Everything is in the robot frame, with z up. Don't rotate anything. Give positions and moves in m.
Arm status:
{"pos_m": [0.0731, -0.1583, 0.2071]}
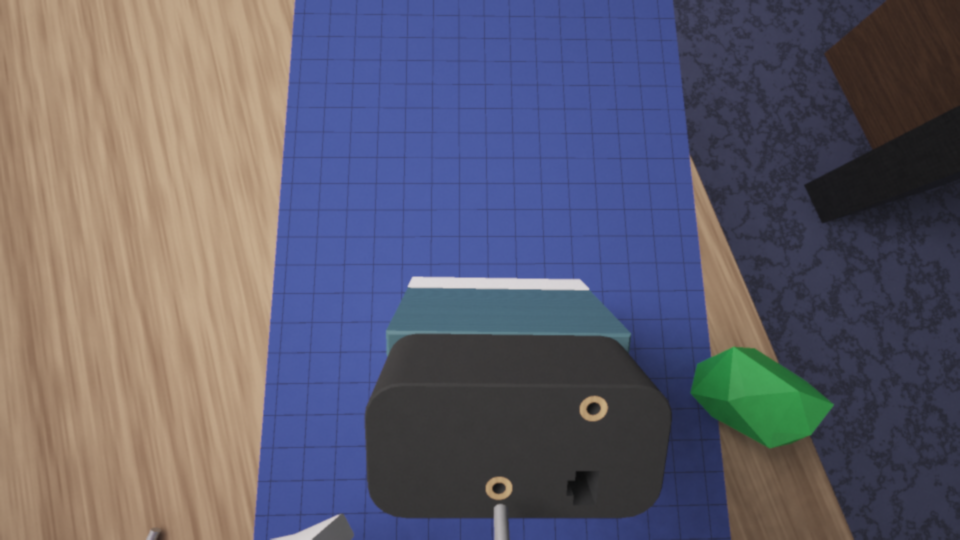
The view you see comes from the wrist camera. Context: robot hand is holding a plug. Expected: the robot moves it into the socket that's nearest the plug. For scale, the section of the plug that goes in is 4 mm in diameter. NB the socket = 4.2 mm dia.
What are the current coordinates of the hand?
[0.0731, -0.1583, 0.2071]
